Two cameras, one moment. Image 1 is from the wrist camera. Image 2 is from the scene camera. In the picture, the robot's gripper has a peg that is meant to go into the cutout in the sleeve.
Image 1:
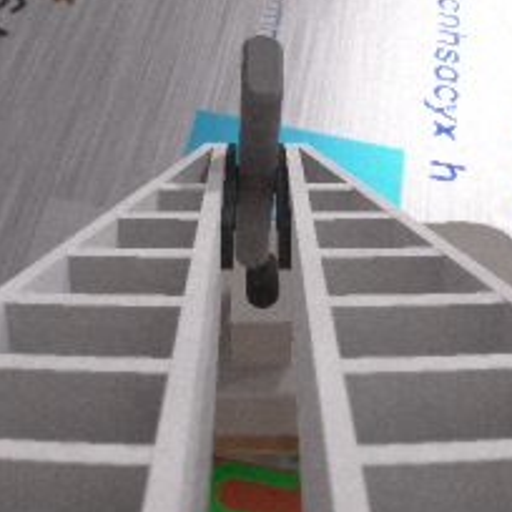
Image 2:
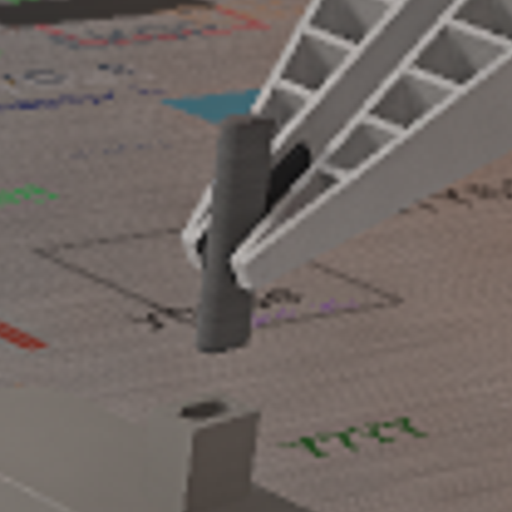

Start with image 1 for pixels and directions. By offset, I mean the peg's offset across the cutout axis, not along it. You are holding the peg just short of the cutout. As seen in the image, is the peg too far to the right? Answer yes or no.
No

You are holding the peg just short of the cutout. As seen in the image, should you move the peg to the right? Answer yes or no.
Yes

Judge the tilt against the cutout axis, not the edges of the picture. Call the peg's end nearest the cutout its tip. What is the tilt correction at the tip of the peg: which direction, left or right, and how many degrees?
Right, 2°
